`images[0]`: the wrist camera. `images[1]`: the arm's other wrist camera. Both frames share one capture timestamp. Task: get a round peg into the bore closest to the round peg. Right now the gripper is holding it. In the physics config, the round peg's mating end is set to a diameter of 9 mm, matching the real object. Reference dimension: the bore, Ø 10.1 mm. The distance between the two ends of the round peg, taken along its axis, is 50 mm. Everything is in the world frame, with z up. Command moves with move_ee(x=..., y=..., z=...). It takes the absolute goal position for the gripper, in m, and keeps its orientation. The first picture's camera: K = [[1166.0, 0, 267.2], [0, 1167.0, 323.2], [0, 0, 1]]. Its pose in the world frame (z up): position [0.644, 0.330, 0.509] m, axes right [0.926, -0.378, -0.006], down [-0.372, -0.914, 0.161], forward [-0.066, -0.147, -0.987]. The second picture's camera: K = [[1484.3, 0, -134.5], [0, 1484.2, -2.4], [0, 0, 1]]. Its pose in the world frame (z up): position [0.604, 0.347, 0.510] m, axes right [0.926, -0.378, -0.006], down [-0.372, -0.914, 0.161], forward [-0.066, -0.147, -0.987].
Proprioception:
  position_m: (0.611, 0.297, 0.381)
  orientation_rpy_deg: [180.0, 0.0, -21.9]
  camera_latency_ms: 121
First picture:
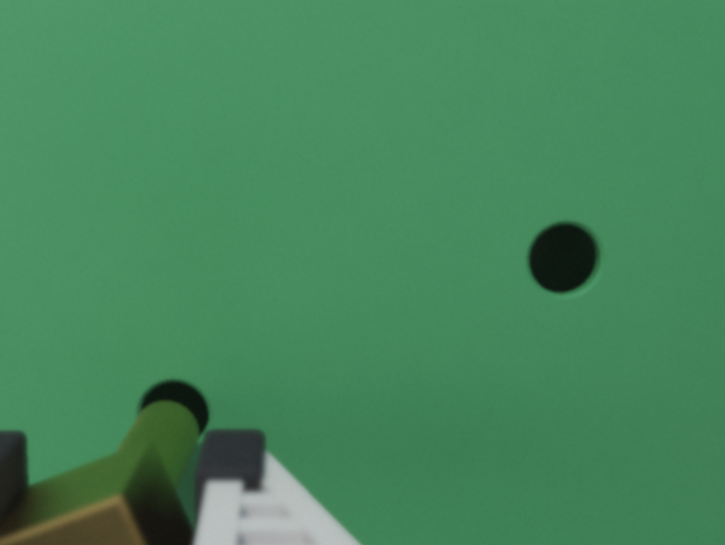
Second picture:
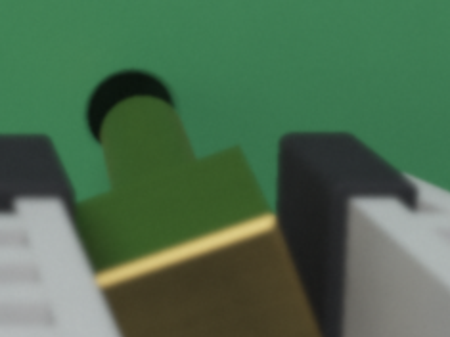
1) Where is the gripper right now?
(0.611, 0.297, 0.381)
